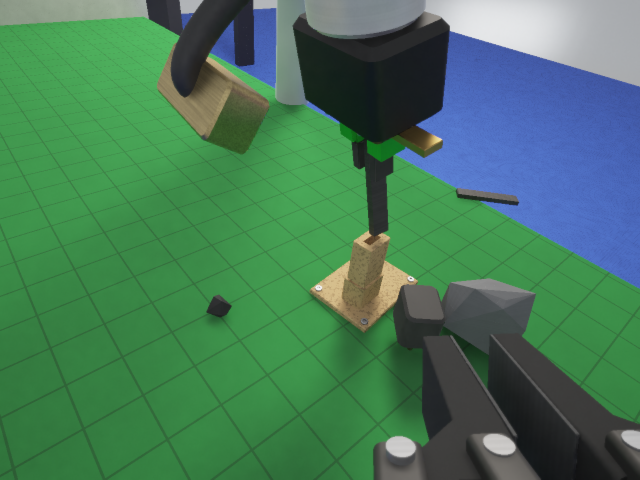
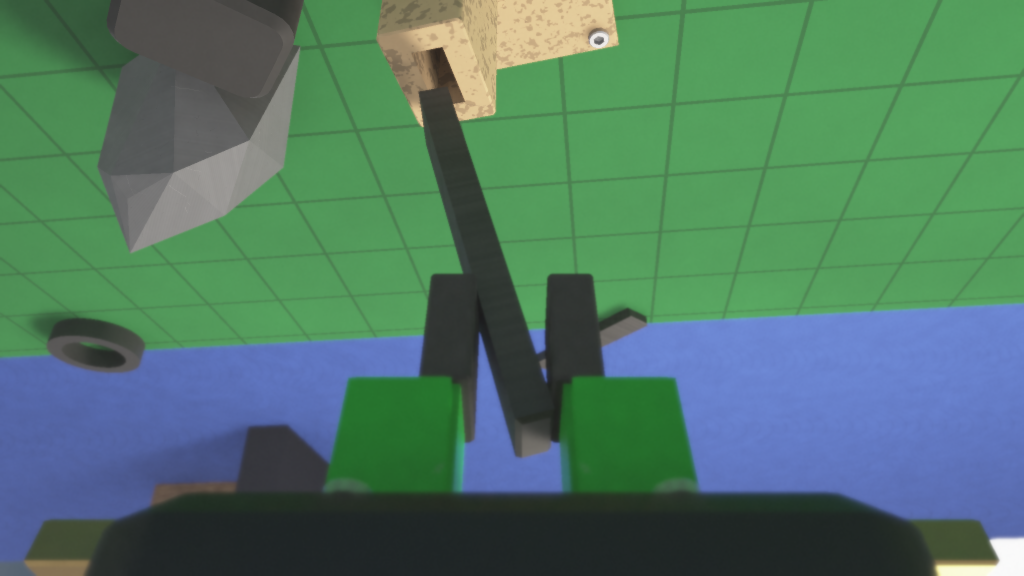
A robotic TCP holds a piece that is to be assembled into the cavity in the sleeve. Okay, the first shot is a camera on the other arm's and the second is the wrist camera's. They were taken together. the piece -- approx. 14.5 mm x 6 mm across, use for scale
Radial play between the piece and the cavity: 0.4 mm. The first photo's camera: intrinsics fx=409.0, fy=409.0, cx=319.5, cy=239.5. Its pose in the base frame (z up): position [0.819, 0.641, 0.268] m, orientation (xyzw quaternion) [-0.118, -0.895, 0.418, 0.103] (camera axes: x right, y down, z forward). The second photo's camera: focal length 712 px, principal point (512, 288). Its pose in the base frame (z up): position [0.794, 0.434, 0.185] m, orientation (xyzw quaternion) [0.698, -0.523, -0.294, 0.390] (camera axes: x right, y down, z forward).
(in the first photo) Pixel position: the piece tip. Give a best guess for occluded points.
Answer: (378, 232)
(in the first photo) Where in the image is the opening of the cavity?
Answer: (372, 239)
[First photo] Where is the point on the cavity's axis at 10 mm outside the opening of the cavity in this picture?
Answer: (374, 229)
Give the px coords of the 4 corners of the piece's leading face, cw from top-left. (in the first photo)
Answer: (370, 234), (383, 229), (387, 231), (374, 236)
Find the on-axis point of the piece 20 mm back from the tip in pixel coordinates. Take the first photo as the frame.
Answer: (377, 209)
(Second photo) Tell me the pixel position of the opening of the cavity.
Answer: (439, 78)
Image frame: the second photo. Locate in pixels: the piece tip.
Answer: (435, 113)
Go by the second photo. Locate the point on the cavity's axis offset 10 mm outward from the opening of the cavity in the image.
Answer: (436, 112)
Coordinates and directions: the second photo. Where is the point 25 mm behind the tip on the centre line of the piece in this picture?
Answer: (461, 198)
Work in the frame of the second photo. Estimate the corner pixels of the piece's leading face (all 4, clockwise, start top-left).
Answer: (422, 91), (442, 87), (447, 134), (428, 138)
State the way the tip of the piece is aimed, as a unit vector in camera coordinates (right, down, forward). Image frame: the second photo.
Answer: [-0.26, -0.79, 0.56]
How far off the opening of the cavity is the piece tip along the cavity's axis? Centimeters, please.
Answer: 0.5 cm
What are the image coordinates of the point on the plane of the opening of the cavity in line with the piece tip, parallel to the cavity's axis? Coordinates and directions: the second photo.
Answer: (436, 96)
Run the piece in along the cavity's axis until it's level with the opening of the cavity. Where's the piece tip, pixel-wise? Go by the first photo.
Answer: (377, 238)
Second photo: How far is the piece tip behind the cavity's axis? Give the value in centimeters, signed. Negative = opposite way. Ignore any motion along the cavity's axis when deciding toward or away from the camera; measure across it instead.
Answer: 0.5
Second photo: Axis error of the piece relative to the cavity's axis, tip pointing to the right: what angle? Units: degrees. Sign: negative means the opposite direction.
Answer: -15
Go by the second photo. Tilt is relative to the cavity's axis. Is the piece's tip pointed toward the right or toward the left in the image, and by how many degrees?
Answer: Toward the left, 15°
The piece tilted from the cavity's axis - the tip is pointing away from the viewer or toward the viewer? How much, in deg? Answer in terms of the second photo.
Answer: away, 6 deg
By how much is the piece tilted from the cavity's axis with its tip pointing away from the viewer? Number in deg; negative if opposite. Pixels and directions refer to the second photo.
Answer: 6
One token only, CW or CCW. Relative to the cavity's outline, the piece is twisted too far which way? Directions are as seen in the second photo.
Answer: CW
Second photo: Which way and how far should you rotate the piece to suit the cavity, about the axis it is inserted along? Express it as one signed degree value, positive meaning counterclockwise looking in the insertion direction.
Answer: +14°
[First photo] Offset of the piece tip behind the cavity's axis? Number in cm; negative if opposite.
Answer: 0.3
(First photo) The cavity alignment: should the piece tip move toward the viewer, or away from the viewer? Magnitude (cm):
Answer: toward, 0.3 cm
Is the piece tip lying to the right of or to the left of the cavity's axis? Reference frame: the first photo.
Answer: right
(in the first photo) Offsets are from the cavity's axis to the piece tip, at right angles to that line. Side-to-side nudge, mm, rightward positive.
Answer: -4 mm
